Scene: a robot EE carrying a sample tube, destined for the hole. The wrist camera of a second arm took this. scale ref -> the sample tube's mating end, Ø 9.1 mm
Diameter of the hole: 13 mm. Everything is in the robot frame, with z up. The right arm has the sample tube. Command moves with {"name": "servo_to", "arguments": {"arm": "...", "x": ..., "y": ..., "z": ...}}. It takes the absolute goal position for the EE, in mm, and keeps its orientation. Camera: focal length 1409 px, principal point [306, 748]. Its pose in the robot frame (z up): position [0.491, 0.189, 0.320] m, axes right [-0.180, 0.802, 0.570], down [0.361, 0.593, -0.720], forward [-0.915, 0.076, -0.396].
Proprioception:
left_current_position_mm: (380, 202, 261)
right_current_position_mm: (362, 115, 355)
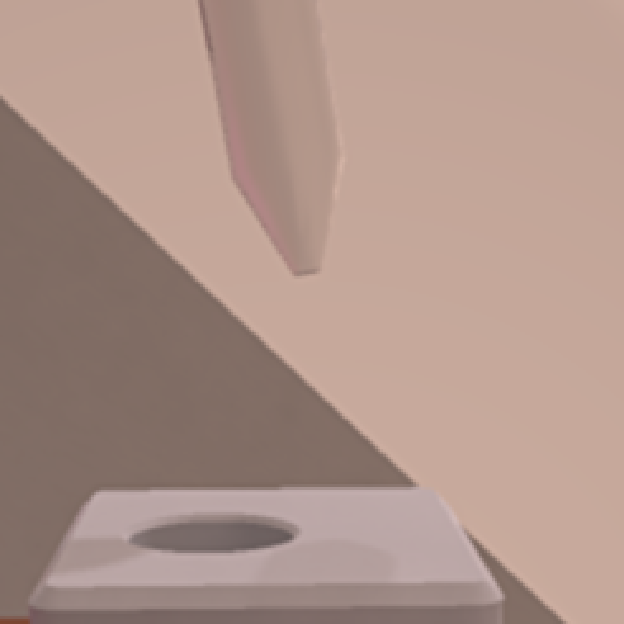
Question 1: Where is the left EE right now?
(380, 202, 261)
